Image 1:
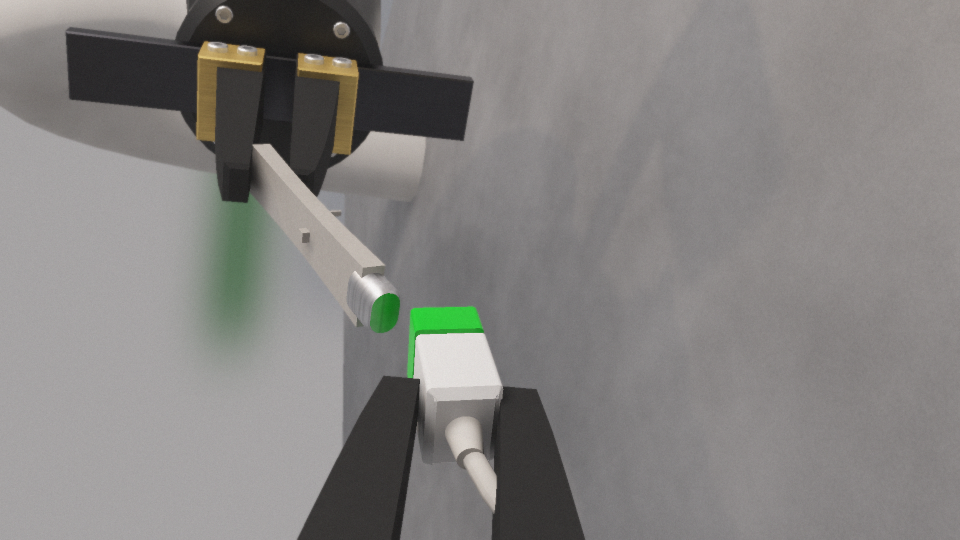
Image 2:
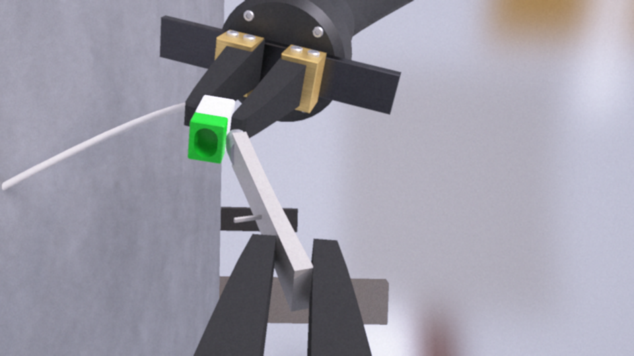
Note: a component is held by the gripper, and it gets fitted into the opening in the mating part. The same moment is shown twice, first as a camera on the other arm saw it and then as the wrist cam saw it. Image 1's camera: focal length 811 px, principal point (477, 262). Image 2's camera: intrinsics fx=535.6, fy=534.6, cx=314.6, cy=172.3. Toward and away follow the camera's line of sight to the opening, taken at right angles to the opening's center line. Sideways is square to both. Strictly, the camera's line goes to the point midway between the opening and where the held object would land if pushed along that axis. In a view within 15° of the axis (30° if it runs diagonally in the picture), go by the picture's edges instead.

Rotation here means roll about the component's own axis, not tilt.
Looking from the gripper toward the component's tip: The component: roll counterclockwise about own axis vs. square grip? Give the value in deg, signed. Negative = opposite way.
0
